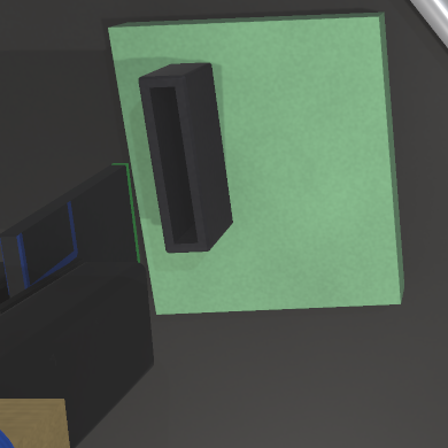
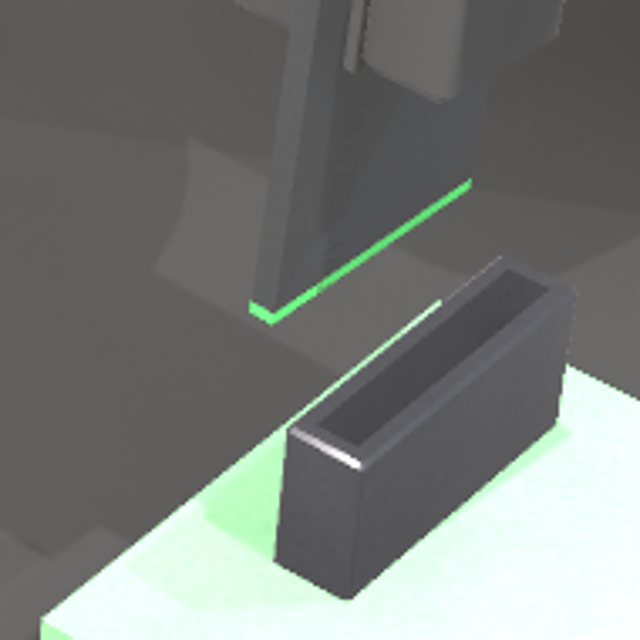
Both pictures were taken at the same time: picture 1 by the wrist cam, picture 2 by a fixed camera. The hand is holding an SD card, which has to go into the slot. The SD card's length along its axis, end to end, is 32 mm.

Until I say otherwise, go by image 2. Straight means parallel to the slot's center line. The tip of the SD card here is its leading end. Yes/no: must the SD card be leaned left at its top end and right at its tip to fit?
yes

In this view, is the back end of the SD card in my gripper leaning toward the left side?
No

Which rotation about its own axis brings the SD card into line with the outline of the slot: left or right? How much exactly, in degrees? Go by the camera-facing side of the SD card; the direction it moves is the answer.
right, 2°

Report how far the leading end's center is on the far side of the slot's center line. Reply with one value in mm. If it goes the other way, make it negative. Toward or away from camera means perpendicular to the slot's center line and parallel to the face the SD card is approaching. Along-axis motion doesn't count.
-5
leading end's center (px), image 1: x=131, y=242
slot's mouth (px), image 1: x=174, y=167
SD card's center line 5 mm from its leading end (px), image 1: x=118, y=253
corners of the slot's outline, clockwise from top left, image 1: x=149, y=87, x=174, y=86, x=198, y=243, x=174, y=244
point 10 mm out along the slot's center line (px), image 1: x=151, y=185
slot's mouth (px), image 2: x=435, y=355
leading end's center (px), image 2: x=361, y=250
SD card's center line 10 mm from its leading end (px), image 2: x=378, y=143
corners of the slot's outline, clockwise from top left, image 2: x=315, y=424, x=508, y=268, x=550, y=289, x=357, y=447
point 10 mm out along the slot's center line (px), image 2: x=448, y=253
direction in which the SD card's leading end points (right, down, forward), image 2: [-0.04, 0.76, 0.65]
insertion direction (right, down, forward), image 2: [0.00, 0.77, 0.64]
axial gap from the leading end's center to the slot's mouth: 13 mm
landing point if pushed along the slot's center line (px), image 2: x=346, y=386
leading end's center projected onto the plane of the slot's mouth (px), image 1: x=163, y=213

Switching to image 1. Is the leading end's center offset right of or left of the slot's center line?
left

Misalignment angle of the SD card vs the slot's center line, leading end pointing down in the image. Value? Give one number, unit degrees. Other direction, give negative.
1
